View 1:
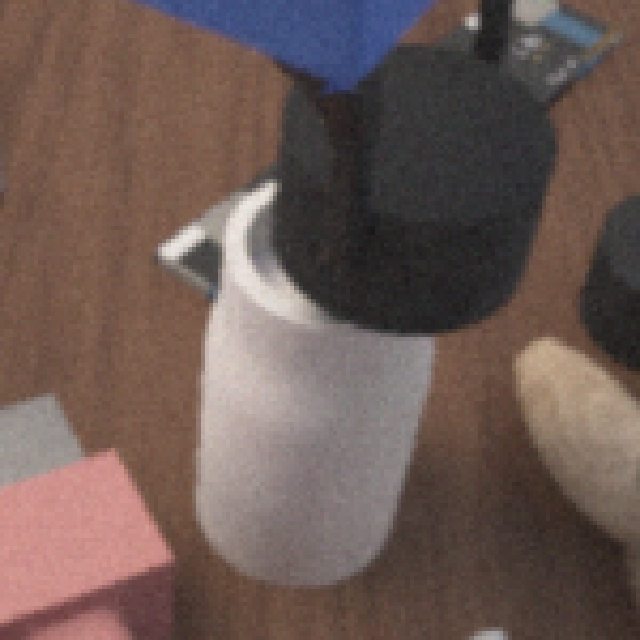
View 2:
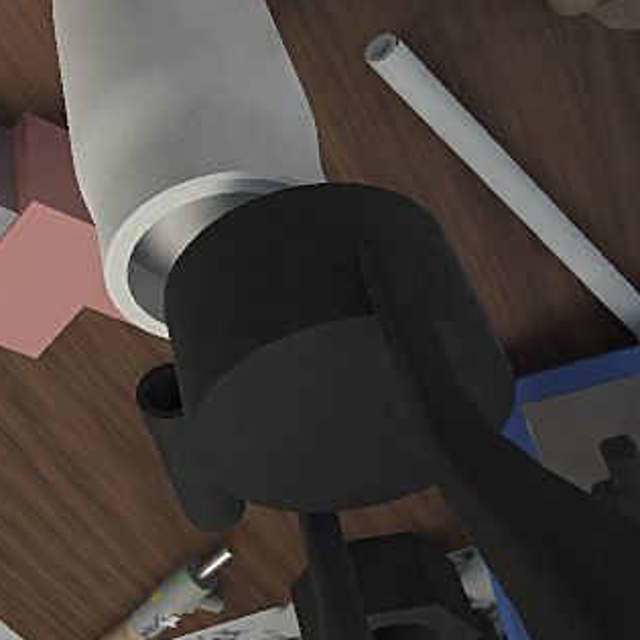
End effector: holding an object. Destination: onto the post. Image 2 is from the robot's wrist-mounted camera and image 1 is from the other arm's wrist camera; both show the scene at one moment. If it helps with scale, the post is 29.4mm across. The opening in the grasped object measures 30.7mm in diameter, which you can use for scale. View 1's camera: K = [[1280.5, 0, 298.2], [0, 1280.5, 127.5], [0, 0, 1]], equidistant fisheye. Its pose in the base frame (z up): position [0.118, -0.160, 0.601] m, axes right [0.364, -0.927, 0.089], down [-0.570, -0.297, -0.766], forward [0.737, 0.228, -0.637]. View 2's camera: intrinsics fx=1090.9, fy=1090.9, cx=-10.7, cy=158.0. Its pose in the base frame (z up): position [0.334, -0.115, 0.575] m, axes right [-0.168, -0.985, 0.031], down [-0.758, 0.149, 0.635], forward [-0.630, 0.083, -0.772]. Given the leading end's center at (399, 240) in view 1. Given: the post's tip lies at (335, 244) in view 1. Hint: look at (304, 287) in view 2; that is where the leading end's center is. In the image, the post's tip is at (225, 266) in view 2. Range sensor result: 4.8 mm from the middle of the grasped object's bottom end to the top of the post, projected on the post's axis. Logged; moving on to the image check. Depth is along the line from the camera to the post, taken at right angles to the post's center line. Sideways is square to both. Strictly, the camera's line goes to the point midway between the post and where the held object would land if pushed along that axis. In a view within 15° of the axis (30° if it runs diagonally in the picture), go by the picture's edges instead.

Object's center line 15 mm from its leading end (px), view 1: (416, 152)
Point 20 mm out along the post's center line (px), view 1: (353, 129)
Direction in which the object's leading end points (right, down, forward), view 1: [-0.08, 0.77, 0.64]
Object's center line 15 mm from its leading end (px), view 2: (339, 389)
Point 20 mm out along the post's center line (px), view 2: (262, 399)
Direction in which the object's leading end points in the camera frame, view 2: [-0.03, -0.64, 0.77]
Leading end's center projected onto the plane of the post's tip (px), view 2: (294, 258)
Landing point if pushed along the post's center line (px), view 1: (394, 266)
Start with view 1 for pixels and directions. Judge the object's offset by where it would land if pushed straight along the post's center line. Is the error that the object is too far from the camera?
No
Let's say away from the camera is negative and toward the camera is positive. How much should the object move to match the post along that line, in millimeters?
-2.1 mm
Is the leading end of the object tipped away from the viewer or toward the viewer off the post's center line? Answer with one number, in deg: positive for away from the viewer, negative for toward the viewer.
0
